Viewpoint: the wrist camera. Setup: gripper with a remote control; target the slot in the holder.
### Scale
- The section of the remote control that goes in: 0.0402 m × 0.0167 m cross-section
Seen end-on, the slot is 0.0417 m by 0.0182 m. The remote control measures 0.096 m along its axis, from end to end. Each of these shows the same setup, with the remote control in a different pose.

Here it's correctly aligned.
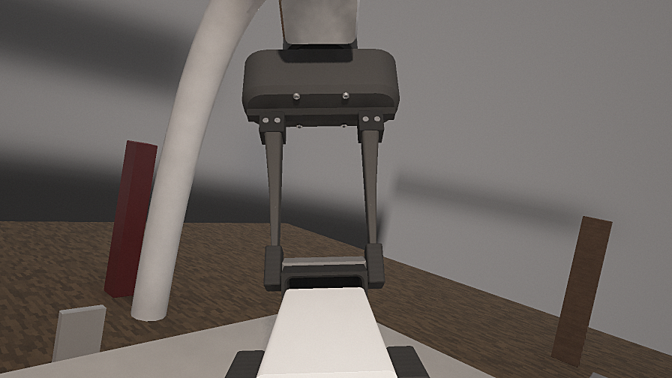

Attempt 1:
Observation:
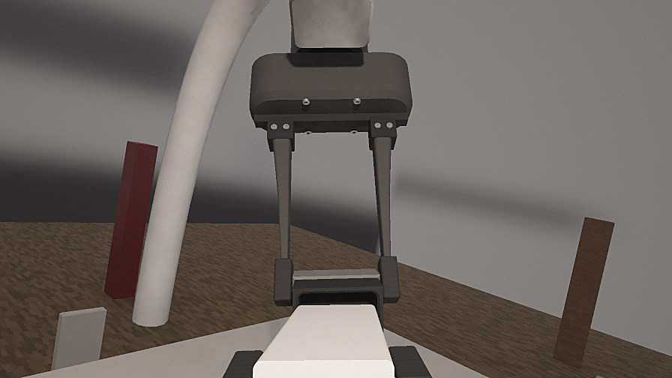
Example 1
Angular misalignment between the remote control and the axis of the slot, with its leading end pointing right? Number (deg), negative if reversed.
3
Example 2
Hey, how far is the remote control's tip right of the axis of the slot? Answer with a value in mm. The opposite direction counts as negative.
-1.8
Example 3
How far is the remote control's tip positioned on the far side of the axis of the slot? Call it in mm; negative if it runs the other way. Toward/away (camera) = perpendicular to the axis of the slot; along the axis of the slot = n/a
2.6
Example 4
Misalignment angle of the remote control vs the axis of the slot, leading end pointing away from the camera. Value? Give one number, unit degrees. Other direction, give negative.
7
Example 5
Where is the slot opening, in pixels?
(338, 310)

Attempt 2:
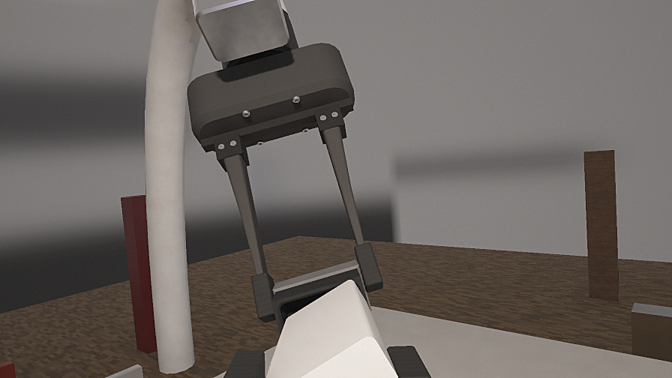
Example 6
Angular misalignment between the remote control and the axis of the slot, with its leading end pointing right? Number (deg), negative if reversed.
0
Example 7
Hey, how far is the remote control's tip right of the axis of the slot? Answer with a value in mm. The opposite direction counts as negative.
2.2
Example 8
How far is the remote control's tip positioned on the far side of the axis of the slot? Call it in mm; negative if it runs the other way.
-0.5
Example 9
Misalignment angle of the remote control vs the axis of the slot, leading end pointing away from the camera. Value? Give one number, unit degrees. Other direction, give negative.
3
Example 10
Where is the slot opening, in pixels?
(322, 311)

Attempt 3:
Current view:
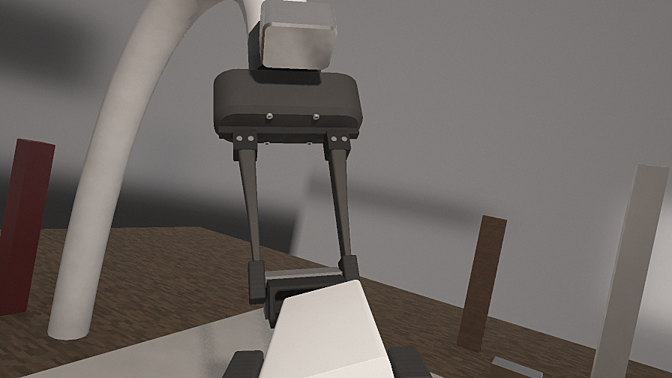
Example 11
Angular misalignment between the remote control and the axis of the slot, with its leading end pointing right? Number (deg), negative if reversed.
11
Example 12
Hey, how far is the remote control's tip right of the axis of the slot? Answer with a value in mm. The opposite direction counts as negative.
0.3
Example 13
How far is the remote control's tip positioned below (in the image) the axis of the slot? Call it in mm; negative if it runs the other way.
-11.2
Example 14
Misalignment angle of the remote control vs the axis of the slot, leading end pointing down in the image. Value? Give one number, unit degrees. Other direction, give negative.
0
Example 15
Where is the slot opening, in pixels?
(310, 304)

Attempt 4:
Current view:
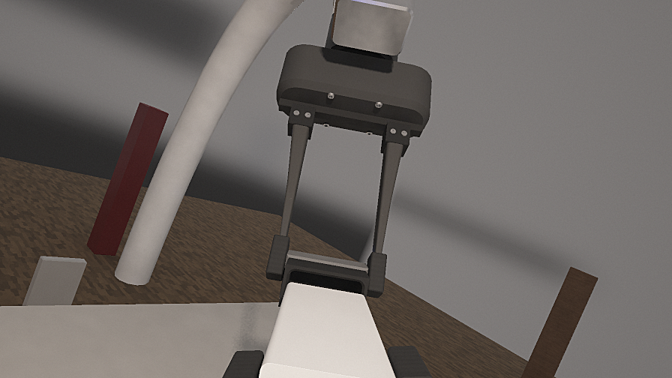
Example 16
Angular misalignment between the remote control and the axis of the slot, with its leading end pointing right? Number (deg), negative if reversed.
0
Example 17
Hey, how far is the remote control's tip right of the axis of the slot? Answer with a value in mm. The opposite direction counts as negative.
-0.2
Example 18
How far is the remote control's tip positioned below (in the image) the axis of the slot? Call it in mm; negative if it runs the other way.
-0.2
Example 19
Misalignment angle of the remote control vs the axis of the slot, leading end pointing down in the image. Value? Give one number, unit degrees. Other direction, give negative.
0
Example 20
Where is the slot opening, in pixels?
(324, 292)

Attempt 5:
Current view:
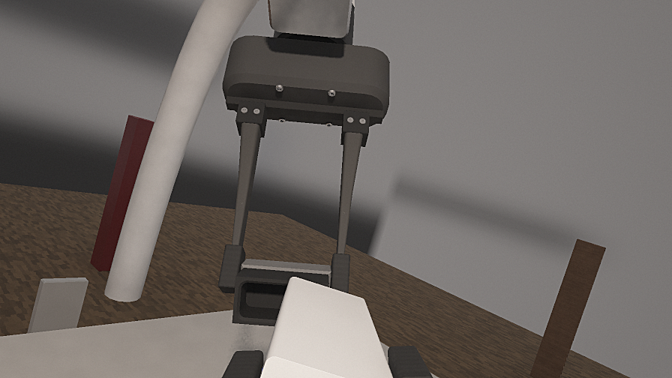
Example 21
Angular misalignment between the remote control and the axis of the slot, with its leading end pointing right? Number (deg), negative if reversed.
-1
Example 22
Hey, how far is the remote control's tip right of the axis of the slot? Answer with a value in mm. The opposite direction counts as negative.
21.5
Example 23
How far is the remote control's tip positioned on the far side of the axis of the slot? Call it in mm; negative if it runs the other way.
-4.9
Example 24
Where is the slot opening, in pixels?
(280, 303)

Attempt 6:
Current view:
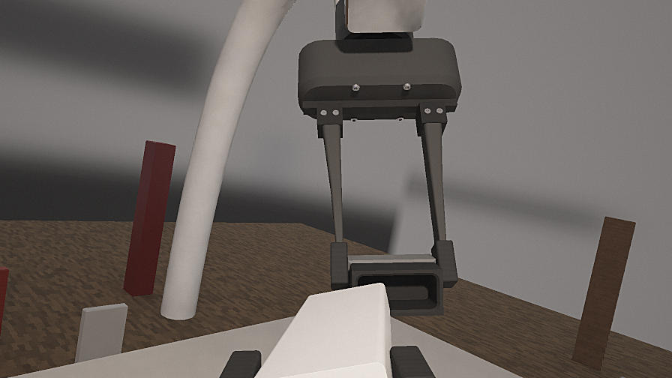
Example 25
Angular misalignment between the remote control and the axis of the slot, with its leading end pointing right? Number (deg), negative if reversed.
6
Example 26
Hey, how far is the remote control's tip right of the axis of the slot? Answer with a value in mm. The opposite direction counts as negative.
-26.1
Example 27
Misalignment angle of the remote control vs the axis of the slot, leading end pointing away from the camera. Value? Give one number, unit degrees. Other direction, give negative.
2
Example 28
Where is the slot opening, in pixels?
(397, 293)
